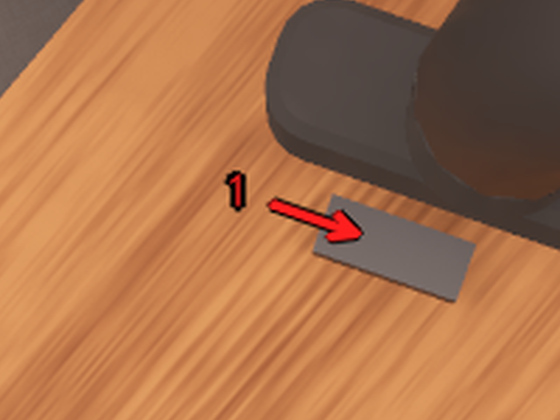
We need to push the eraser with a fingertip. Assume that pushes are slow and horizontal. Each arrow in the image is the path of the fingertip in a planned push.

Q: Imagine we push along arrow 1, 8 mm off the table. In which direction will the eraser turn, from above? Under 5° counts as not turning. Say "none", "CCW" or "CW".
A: none
